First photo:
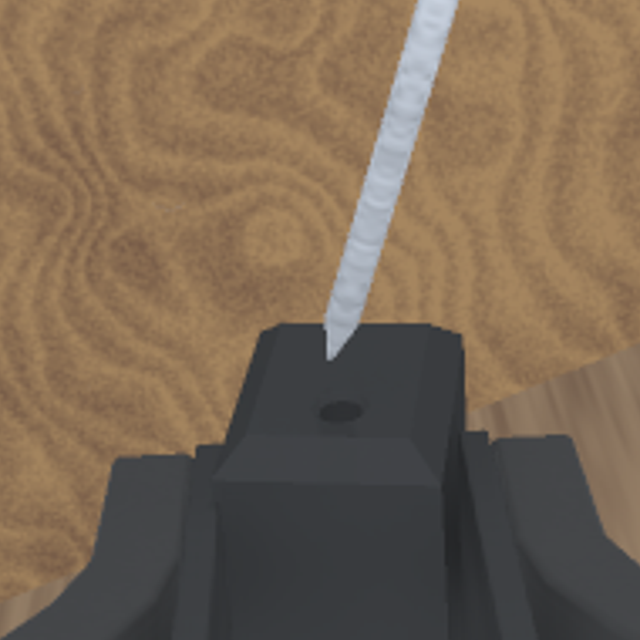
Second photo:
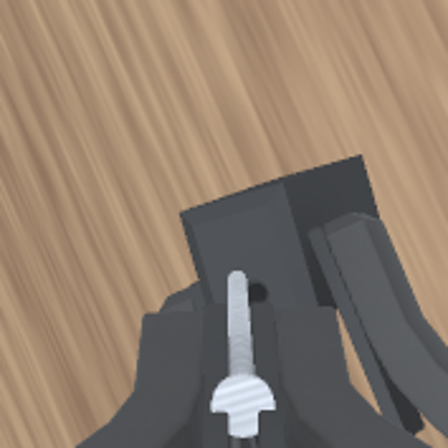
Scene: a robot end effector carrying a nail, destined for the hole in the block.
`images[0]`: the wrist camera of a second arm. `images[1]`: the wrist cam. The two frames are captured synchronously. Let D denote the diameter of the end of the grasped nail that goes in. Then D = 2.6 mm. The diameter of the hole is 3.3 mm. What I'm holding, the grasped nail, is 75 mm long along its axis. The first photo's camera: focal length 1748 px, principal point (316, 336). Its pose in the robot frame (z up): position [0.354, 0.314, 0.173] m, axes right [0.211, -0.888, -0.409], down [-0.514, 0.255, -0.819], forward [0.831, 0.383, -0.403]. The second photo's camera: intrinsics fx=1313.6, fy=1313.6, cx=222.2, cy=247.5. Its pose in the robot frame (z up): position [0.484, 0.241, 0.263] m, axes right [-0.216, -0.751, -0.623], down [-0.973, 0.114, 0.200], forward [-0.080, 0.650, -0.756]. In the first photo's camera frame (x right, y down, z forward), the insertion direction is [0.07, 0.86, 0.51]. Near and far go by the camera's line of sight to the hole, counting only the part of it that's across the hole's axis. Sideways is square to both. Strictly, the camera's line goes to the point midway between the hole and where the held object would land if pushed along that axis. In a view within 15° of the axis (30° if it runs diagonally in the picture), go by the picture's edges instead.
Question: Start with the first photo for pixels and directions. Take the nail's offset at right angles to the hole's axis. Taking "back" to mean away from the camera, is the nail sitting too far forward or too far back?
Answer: too far back
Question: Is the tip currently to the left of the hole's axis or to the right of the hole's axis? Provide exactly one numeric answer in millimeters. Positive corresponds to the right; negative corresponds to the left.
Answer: 0
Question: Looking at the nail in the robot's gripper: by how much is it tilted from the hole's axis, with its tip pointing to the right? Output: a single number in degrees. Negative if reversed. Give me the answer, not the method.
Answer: -17
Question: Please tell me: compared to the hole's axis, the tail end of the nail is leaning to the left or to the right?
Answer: Right
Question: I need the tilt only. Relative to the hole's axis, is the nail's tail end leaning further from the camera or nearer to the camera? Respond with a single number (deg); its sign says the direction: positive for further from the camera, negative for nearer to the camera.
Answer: -8
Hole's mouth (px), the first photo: (340, 405)
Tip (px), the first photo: (329, 359)
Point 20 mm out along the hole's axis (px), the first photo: (321, 166)
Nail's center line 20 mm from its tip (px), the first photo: (395, 141)
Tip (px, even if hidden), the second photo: (237, 275)
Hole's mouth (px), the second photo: (255, 294)
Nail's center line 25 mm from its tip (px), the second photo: (238, 306)
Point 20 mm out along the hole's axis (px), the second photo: (210, 321)
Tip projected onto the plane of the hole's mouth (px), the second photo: (241, 272)
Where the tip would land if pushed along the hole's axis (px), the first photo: (331, 379)
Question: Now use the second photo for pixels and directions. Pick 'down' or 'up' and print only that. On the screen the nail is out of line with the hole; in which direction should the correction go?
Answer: down
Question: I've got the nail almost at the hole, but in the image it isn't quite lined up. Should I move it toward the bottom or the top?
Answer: bottom
